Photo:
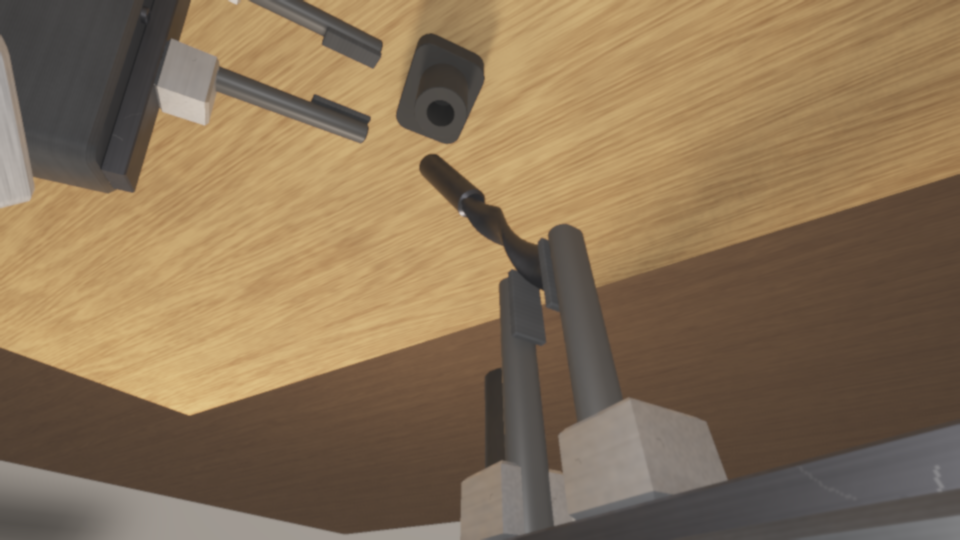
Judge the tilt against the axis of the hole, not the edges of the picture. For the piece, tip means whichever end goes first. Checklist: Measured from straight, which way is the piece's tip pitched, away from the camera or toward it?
The tip is pitched 16.9° away from the camera.
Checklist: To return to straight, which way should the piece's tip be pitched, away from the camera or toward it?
The tip should be pitched 16.9° toward the camera.
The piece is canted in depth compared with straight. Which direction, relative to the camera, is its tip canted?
Away from the camera
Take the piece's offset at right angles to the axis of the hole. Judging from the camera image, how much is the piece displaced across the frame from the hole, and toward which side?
1.6 mm toward the left
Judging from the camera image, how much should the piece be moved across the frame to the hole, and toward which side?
1.6 mm toward the right
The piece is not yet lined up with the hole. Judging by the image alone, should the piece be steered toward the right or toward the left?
Toward the right
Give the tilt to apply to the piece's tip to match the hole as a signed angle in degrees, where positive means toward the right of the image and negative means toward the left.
+25.1°
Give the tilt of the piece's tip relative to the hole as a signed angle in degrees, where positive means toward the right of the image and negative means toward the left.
-25.1°
